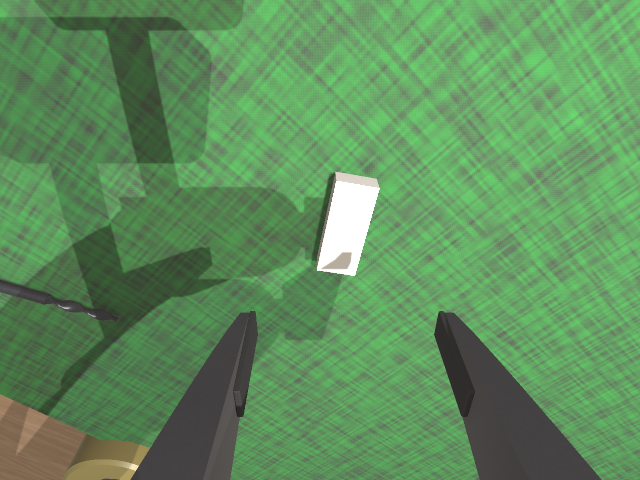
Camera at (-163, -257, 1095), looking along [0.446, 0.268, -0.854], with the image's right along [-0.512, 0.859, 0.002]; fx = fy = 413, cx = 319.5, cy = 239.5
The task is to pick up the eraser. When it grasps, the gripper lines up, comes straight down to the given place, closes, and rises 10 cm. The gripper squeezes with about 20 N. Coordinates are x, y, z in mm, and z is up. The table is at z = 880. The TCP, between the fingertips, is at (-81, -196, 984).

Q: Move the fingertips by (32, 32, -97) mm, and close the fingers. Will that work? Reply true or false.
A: true
